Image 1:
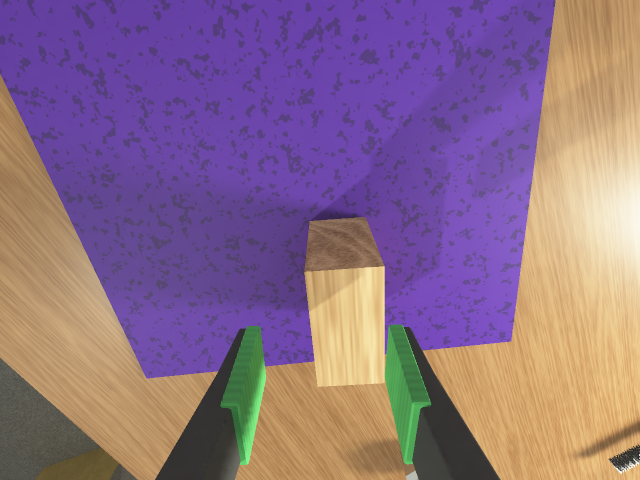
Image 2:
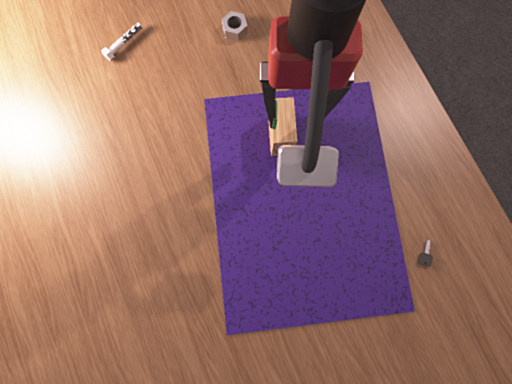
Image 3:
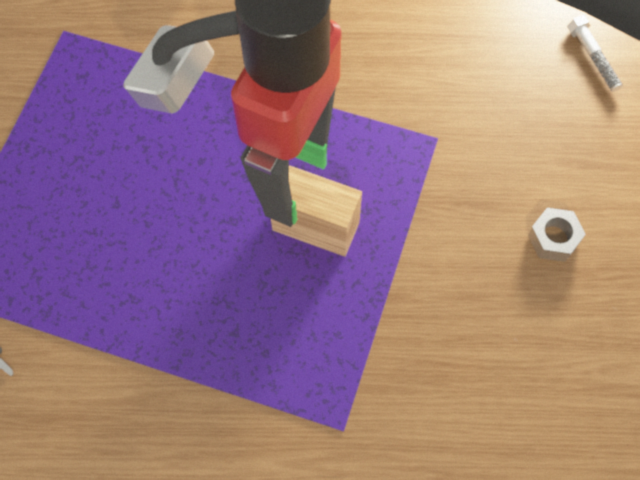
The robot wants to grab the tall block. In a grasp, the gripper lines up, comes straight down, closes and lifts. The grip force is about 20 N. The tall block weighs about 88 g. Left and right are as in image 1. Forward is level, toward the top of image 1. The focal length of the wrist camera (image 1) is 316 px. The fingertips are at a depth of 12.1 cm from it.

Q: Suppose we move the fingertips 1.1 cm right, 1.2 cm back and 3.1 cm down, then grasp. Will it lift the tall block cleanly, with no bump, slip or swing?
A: Yes

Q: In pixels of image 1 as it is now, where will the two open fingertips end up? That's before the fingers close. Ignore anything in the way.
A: [299, 326] and [395, 325]

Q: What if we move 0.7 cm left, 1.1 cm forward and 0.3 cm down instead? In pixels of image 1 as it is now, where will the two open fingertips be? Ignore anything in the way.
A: [243, 323] and [367, 322]

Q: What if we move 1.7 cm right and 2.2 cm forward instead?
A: [308, 305] and [440, 304]
